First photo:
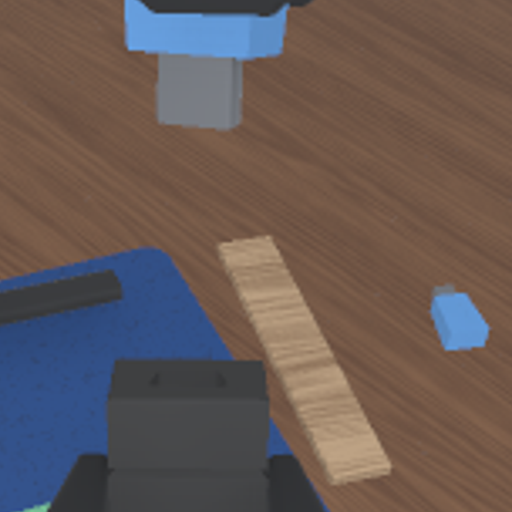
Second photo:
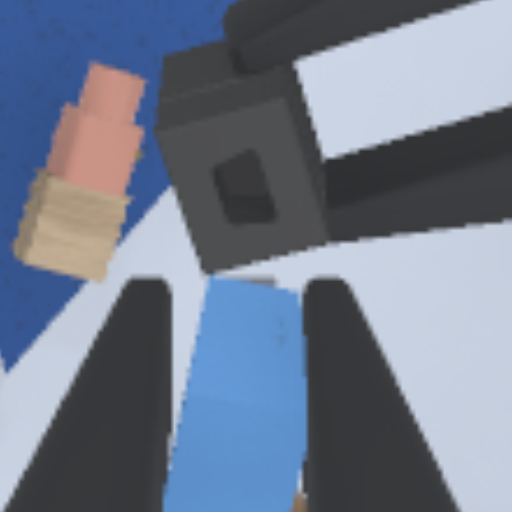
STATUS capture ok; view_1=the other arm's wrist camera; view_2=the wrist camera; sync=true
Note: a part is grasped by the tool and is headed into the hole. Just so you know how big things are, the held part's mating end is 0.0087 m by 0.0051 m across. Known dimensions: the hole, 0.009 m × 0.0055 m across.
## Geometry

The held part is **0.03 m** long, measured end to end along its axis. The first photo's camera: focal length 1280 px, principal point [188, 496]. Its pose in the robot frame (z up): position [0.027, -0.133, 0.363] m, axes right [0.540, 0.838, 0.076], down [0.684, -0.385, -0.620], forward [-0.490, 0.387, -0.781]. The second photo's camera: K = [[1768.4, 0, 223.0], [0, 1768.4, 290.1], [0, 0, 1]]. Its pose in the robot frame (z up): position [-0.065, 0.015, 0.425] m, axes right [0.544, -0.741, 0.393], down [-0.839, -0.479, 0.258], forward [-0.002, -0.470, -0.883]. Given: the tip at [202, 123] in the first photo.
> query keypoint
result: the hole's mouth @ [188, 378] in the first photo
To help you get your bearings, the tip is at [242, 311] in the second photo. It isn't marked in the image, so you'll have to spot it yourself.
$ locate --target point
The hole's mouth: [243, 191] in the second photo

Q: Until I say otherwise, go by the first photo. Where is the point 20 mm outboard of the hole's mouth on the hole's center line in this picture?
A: [190, 204]

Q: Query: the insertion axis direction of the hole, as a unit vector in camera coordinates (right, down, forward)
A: [-0.01, 0.91, 0.42]

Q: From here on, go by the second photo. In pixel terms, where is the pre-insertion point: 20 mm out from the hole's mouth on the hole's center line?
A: [241, 279]

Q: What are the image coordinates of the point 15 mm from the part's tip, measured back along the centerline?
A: [236, 395]

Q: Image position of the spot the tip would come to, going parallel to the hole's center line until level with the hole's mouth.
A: [244, 179]

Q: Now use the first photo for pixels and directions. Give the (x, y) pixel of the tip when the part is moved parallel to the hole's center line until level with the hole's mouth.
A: [199, 380]

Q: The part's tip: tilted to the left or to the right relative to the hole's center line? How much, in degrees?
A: 1° left

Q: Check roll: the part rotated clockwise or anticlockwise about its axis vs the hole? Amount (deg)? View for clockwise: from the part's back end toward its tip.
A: 27° clockwise

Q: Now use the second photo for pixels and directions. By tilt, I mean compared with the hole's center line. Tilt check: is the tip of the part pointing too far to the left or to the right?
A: right

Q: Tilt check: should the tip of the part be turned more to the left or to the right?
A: left
